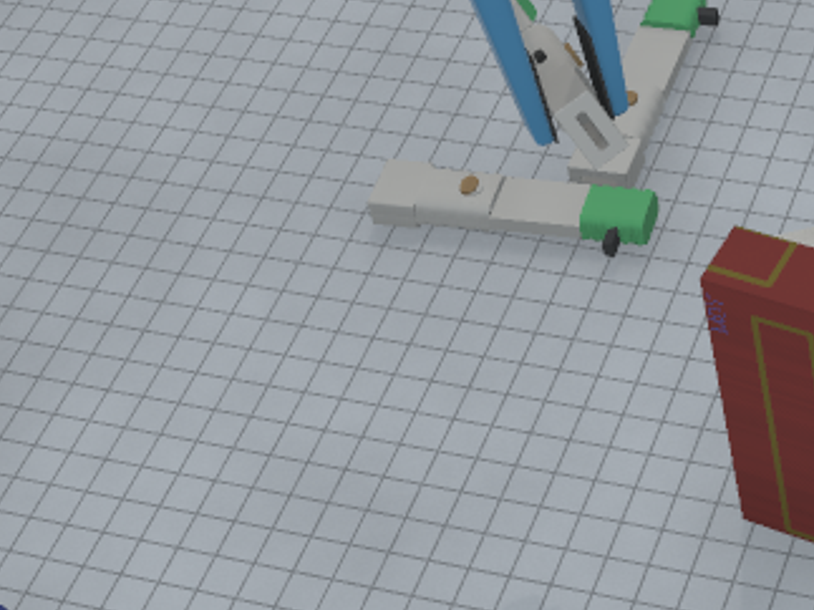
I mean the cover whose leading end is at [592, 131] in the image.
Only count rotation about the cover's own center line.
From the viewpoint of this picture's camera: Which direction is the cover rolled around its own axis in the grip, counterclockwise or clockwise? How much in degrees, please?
Counterclockwise, 17°

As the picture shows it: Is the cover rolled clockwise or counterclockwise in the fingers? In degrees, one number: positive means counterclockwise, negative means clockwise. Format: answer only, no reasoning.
17

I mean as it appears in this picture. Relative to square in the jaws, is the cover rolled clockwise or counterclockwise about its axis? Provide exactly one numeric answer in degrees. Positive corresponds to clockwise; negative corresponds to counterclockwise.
-17

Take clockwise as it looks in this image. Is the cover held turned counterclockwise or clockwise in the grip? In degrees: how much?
Counterclockwise, 17°
